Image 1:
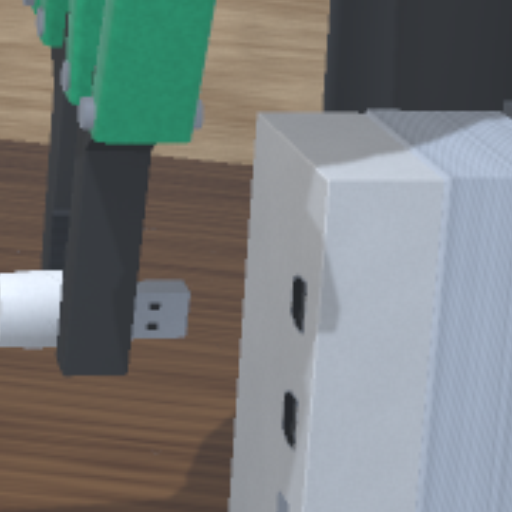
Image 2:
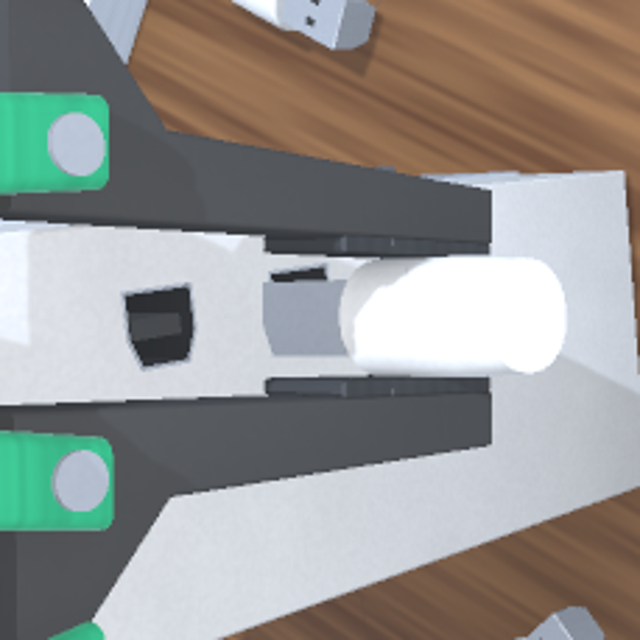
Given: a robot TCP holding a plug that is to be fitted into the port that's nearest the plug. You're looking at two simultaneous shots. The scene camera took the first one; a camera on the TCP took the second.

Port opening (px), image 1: (298, 302)
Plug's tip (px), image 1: (183, 305)
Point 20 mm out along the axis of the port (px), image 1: (178, 304)
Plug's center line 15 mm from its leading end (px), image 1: (91, 307)
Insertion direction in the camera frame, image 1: [0.93, 0.01, 0.37]
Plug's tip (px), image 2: (292, 320)
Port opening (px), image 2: (161, 327)
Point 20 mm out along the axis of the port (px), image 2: (297, 329)
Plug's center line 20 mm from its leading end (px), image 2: (443, 317)
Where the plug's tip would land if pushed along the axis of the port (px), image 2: (159, 318)
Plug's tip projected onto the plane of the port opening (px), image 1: (300, 303)
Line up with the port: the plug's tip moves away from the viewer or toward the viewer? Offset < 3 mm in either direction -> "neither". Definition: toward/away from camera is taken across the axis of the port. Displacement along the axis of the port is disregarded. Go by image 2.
neither
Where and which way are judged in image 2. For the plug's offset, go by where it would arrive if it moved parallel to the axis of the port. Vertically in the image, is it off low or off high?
High
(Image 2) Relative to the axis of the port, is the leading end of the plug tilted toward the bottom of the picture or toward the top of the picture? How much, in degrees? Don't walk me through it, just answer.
1° down
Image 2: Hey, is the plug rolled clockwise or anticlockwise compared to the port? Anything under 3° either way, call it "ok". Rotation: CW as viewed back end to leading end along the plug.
Clockwise
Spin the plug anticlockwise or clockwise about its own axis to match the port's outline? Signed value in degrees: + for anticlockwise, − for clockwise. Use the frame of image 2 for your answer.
8
